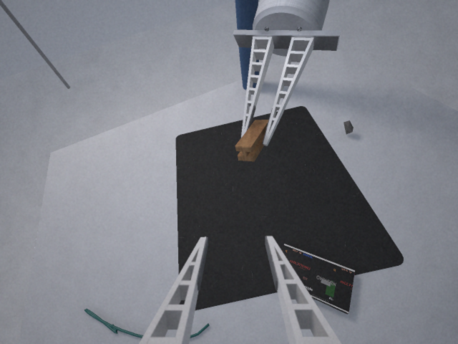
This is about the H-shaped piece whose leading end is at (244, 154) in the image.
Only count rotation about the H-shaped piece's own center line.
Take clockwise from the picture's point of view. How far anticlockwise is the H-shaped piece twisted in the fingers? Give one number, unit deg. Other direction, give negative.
11
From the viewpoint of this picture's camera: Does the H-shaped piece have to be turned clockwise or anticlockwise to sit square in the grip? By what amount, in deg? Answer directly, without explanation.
clockwise, 11°
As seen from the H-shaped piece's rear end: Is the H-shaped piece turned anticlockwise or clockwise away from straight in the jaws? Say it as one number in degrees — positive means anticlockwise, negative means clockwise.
-11
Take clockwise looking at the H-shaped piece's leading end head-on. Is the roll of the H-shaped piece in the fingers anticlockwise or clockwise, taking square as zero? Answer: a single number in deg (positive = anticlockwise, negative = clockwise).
11
